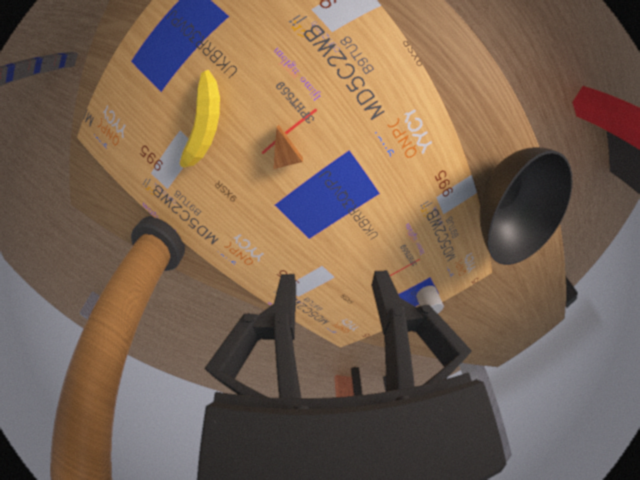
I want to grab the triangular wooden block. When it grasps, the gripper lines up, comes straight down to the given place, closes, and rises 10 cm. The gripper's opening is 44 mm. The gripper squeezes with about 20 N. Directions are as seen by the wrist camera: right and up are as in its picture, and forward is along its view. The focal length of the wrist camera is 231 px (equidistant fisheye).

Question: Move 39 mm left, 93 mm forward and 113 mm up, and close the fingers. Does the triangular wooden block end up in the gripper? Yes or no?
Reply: Yes
